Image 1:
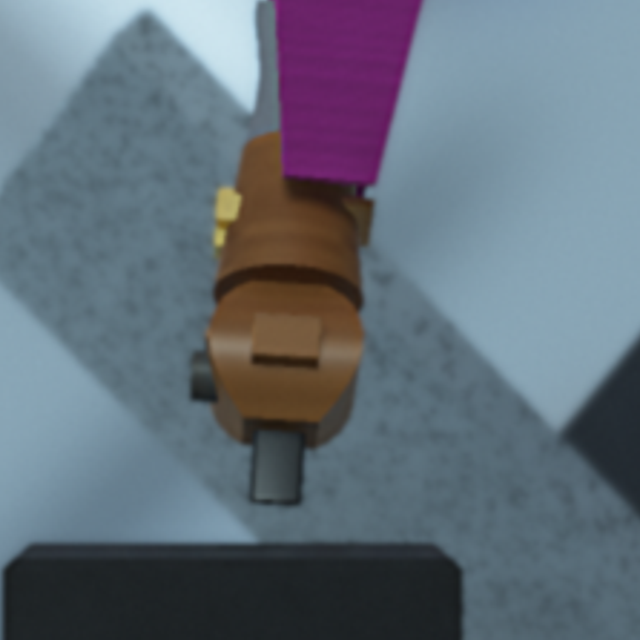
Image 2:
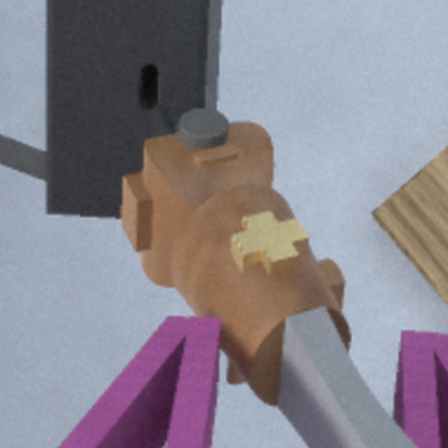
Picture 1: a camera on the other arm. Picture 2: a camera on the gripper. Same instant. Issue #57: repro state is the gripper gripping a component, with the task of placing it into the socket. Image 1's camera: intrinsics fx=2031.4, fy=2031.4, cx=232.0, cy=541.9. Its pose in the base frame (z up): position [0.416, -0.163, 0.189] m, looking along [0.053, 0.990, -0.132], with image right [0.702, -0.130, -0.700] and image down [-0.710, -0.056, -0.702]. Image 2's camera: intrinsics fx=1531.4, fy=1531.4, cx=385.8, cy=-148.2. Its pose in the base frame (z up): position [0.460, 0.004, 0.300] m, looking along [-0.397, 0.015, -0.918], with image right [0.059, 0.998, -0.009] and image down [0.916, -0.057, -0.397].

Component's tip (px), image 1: (275, 502)
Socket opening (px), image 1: (253, 547)
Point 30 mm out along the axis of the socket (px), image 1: (254, 131)
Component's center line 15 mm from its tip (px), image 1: (286, 323)
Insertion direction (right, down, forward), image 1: [0.00, 1.00, 0.09]
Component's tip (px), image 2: (157, 124)
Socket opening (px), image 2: (149, 88)
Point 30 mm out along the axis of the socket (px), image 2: (89, 306)
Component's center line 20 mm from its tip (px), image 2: (247, 270)
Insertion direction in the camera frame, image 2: [0.00, -0.36, 0.93]
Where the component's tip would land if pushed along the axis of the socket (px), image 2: (162, 105)
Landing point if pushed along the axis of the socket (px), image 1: (275, 545)
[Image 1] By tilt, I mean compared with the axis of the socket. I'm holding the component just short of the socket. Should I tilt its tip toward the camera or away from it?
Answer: Away from the camera.
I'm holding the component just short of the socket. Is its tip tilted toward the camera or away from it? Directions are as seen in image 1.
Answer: Toward the camera.
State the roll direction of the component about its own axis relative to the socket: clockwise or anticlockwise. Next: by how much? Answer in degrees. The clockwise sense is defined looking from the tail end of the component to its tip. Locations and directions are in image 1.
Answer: 0°
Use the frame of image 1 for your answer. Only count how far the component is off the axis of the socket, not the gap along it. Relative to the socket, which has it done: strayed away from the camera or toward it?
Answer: away
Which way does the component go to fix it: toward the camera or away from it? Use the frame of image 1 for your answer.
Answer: Toward the camera, 1 mm.
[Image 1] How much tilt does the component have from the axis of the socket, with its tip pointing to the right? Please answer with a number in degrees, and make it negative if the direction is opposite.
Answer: -3
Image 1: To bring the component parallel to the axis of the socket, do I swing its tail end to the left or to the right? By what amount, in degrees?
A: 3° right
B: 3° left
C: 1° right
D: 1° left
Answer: B
